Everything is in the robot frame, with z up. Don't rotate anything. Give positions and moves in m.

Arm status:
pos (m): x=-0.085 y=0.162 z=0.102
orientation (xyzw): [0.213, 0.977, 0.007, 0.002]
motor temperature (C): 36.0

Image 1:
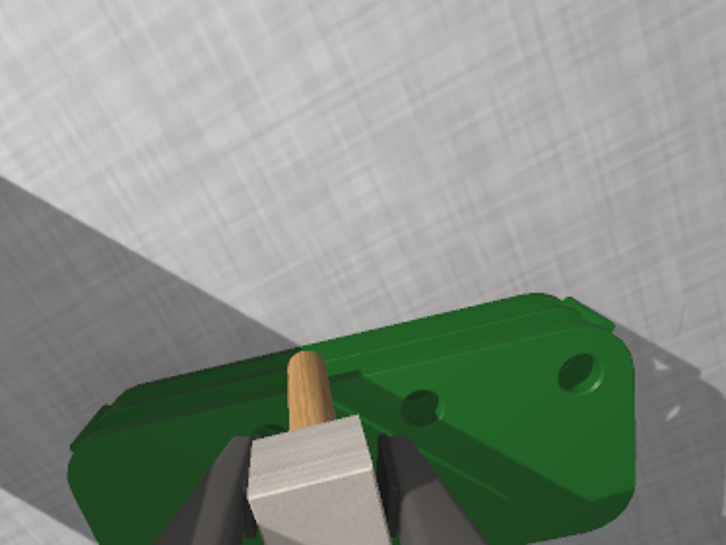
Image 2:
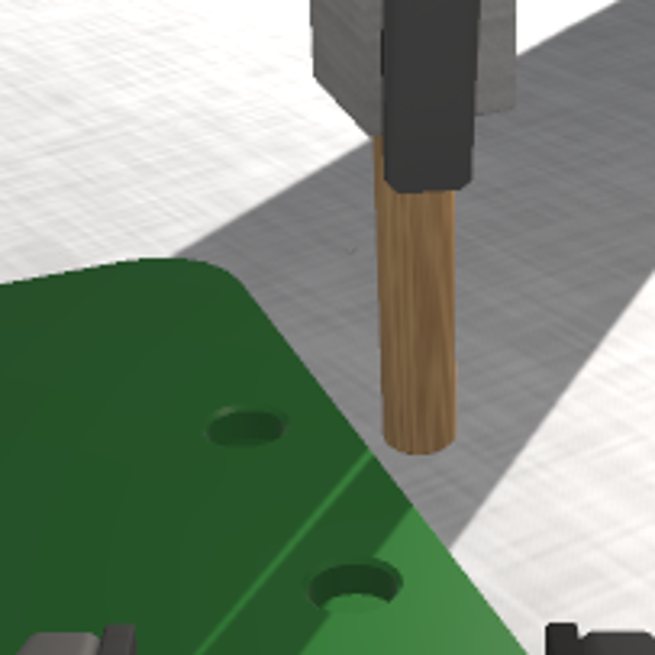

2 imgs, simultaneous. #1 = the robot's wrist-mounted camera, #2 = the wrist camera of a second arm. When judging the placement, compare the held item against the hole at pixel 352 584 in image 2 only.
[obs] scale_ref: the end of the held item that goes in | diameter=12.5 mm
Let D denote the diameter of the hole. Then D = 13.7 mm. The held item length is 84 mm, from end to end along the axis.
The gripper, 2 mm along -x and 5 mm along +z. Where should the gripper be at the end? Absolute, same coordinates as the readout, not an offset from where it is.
x=-0.087 y=0.162 z=0.107

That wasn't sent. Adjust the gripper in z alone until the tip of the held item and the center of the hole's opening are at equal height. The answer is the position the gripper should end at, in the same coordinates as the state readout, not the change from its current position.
x=-0.085 y=0.162 z=0.100
